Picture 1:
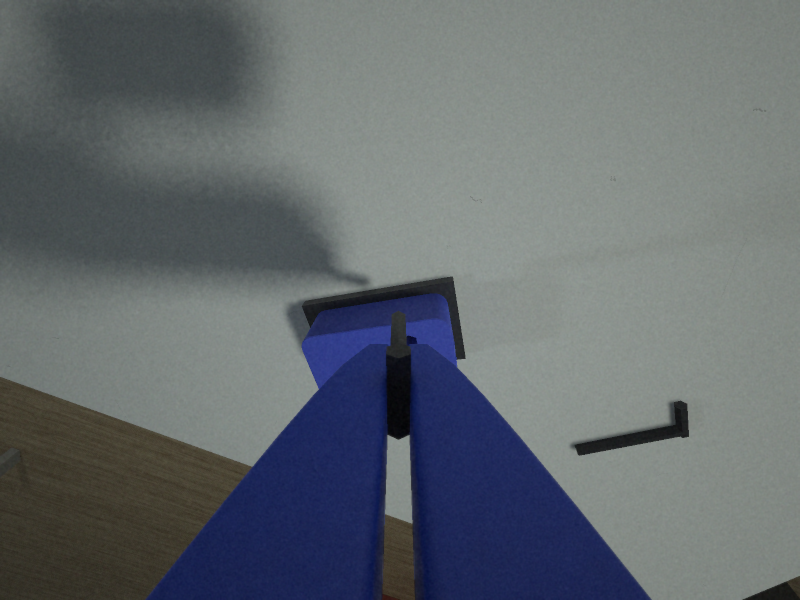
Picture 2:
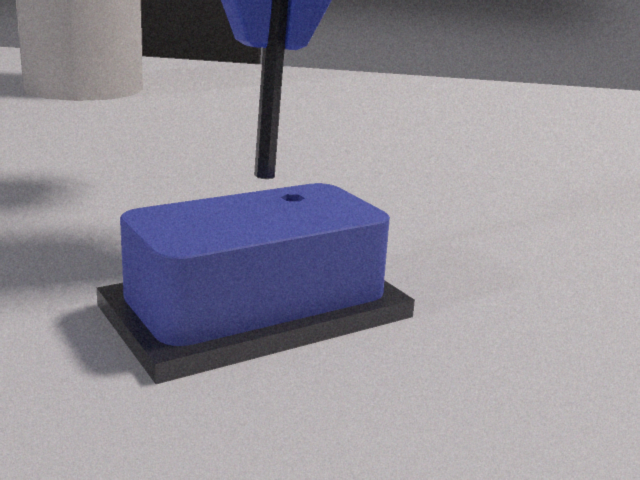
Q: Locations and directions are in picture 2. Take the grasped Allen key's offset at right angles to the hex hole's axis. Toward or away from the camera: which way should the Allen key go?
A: Toward the camera
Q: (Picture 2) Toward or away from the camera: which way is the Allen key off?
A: Away from the camera
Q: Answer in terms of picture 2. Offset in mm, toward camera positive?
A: -11.4 mm
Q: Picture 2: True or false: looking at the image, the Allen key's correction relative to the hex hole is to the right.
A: True
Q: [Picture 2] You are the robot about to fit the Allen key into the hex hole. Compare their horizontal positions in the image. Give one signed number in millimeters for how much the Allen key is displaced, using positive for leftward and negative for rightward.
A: +8.4 mm
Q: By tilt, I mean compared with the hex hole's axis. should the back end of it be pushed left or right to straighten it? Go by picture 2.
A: left
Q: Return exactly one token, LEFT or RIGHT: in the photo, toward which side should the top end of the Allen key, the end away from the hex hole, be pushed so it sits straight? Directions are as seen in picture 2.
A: LEFT
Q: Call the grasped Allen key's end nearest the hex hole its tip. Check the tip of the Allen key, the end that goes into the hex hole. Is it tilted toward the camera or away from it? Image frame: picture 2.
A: Toward the camera
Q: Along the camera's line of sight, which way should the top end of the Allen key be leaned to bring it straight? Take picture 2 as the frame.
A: Toward the camera
